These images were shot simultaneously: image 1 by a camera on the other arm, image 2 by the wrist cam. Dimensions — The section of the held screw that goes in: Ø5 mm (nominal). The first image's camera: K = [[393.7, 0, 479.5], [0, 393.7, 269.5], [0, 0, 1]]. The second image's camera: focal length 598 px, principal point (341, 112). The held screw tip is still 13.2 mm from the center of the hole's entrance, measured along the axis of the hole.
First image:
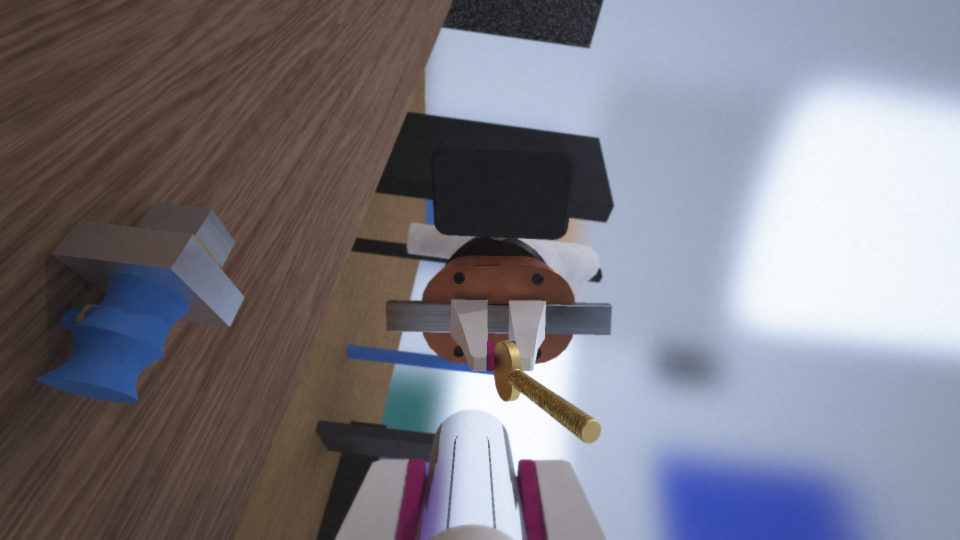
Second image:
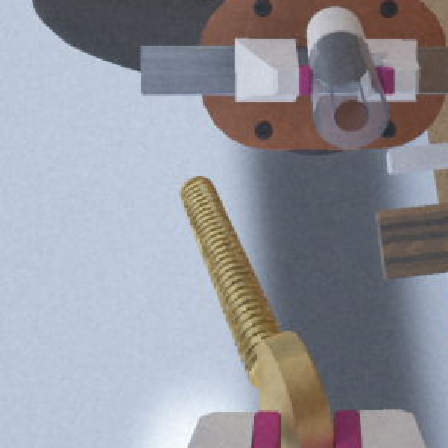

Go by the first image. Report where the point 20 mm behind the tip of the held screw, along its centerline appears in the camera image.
(539, 394)
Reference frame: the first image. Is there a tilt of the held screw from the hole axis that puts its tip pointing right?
Yes
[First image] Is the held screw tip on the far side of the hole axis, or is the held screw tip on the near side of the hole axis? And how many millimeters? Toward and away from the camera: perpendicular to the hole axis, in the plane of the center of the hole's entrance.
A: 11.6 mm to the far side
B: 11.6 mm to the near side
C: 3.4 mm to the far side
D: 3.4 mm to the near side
A
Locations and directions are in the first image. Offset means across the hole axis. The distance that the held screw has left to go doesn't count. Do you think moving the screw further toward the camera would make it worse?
No
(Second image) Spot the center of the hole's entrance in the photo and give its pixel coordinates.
(351, 116)
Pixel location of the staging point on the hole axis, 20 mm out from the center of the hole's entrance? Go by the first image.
(472, 393)
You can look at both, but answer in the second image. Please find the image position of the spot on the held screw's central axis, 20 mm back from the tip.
(236, 285)
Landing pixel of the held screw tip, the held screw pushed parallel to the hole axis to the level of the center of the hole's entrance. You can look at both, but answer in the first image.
(615, 474)
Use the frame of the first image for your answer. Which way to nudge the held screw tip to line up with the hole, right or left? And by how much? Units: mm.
20.7 mm left
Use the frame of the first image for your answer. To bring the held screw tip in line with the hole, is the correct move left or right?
Left
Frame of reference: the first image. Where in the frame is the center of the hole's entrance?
(471, 446)
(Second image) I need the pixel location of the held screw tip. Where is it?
(196, 189)
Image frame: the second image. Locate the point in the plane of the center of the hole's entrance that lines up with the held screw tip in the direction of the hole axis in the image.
(207, 143)
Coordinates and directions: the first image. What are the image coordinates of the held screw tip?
(591, 432)
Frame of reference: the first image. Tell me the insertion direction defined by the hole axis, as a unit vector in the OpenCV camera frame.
[0.02, 0.10, -0.99]
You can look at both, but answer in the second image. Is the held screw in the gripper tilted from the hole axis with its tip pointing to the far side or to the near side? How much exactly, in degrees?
1.0° to the near side
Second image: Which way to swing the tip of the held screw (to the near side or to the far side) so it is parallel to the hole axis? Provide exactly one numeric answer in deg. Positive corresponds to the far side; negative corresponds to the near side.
1.0
